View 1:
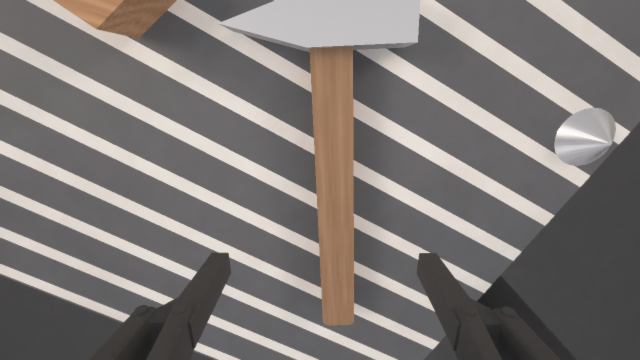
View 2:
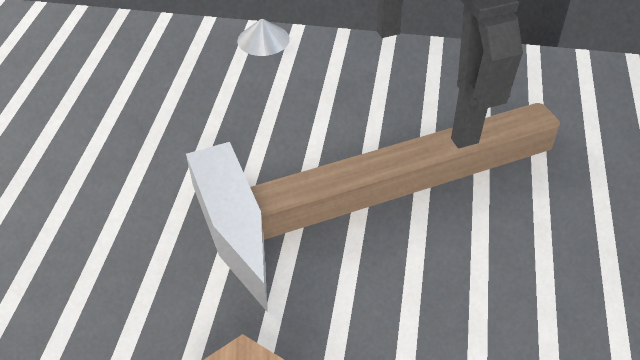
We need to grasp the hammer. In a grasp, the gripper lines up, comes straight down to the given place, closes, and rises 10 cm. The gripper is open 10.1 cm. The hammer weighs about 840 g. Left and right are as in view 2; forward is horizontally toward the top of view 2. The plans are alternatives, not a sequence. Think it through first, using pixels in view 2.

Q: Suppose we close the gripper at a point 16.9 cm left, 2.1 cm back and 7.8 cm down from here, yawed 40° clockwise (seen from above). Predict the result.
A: Open fingertips: (129, 250) and (200, 145)
Their height above the table: 1.9 cm
Way in: clear.
The fingers overlap it by 1.2 cm from their tips.
They only catch its edge, so the first finger pushes it aside.
Answer: A finger catches its edge, and pushes it aside.

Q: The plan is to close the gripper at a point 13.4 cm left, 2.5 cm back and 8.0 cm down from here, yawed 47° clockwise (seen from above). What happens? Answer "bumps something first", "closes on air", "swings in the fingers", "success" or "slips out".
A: Open fingertips: (175, 253) and (256, 152)
Their height above the table: 1.7 cm
Way in: clear.
The fingers overlap it by 1.4 cm from their tips.
Width at the pads: 4.8 cm
Once gripped, the pads press on it about 25° from head-on.
Weight: about 840 g
Center of mass: (251, 207), 2.2 cm horizontally from the middle of where it's gripped
That's more twist than the pads can resist.
Answer: swings in the fingers

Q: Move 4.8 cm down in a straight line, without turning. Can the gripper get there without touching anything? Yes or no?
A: Path of the gripper's tip: (423, 82) to (416, 138)
Height above the table: 9.7 cm to 4.9 cm
Nothing is in the way.
Answer: Yes

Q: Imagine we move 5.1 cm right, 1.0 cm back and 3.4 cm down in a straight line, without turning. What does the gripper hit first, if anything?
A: Path of the gripper's tip: (423, 82) to (499, 131)
Height above the table: 9.7 cm to 6.4 cm
Nothing is in the way.
Answer: Nothing
